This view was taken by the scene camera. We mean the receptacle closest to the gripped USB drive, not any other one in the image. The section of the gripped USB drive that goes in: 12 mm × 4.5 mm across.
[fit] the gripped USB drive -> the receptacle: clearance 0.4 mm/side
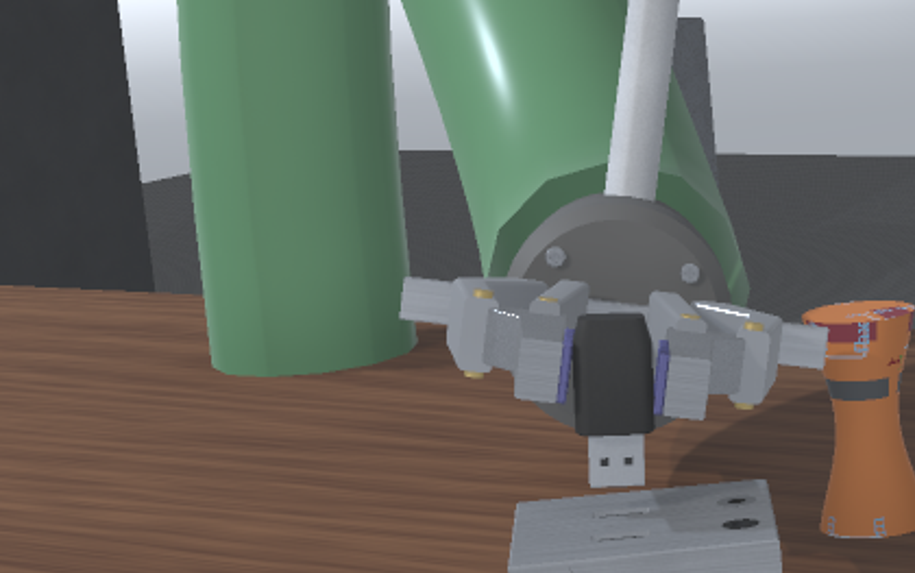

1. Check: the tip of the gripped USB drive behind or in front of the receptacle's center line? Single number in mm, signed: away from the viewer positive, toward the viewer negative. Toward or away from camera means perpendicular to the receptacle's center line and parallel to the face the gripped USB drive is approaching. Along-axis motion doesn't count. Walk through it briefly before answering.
Tip at (617, 484), receptacle at (620, 512)
Gap along the axis ≈ 6.3 mm
Pushed straight in, it lands at (620, 512)
Its miss has a component of 0.2 px away from the viewer
Scale that way ≈ 1.11 px/mm
Offset = 0.2 / 1.11 = 0.2 mm
So: +0.2
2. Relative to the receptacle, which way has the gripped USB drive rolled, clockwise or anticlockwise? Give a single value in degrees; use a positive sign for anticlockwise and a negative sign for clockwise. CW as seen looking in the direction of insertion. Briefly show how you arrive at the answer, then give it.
Across its tip, its midline runs from (590, 485) to (645, 483)
Matched to the receptacle, that would run from (590, 485) to (645, 483)
So it's rolled about 0°
So: 0
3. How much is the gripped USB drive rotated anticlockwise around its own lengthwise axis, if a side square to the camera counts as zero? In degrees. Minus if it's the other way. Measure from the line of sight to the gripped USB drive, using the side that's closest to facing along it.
-1
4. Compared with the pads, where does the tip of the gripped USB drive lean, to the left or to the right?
right
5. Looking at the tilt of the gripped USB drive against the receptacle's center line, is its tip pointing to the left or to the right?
left
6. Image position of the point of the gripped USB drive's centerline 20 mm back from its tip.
(614, 395)
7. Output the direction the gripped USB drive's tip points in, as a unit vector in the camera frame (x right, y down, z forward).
[0.02, 0.98, 0.20]
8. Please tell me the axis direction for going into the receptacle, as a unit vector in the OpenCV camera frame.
[0.07, 0.98, 0.20]
